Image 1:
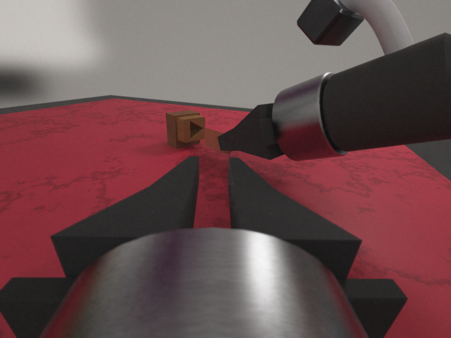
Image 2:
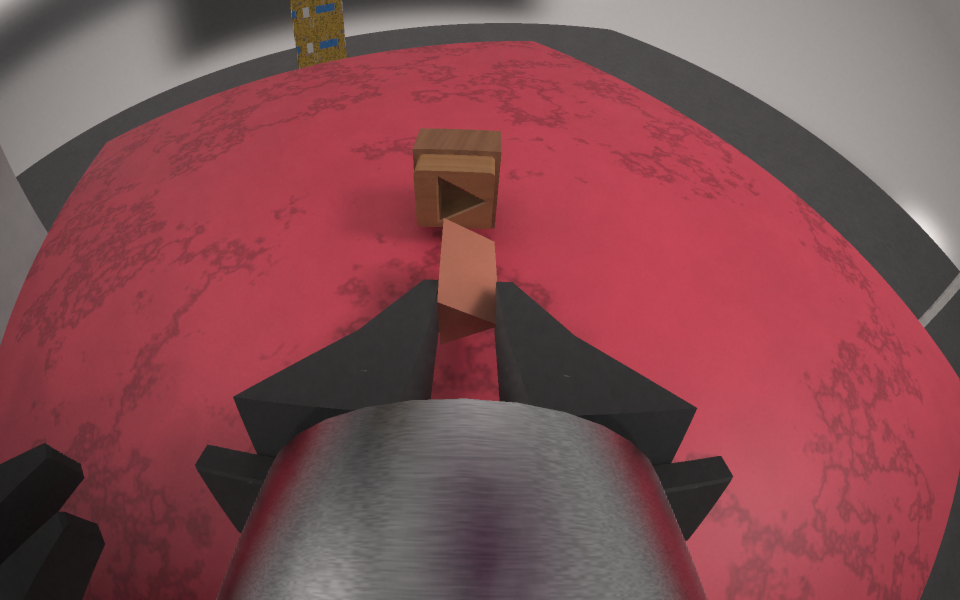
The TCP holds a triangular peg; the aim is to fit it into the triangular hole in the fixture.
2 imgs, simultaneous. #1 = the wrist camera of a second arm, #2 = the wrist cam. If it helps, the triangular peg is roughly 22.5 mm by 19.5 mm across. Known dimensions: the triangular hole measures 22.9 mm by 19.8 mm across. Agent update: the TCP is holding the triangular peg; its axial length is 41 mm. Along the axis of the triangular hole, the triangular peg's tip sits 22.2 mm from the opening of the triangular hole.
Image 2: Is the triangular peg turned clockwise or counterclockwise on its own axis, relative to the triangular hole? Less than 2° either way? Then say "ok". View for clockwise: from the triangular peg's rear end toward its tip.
ok
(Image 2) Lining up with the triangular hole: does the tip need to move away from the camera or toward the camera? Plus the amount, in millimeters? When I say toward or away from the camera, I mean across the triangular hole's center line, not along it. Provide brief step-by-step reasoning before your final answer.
Image 2: tip at (461, 241), triangular hole at (453, 200)
Image 1: tip at (208, 135), triangular hole at (194, 129)
Let g be the gap along the axis, d the offset away from image 2's camera, and s the offset to the right in image 2
s ≈ 4.7 mm
In image 2 it looks 15.1 mm out along the axis: 0.58 g + 0.82 d - 0.02 s = 15.1
In image 1 it looks 1.3 mm across the axis (down is positive): 0.95 d - 0.33 s = 1.3
Solving: g = 22.0 mm, d = 3.0 mm
So: toward, 3.0 mm
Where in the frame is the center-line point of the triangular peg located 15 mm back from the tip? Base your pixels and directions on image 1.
(217, 138)
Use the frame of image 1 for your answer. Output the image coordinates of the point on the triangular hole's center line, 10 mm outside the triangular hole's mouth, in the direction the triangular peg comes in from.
(199, 131)
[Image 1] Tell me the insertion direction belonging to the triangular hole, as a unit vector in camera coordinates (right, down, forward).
[-0.69, -0.33, 0.65]
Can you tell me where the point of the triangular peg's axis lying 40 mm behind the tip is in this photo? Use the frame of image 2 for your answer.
(459, 323)
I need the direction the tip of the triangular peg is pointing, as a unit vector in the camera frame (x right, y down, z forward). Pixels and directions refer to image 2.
[-0.03, -0.77, 0.64]
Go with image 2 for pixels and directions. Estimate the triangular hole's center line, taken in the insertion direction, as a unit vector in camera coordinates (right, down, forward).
[0.01, -0.77, 0.64]
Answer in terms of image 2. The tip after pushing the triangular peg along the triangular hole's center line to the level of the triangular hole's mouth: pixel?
(464, 207)
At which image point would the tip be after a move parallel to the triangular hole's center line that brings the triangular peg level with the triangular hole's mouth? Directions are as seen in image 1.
(197, 131)
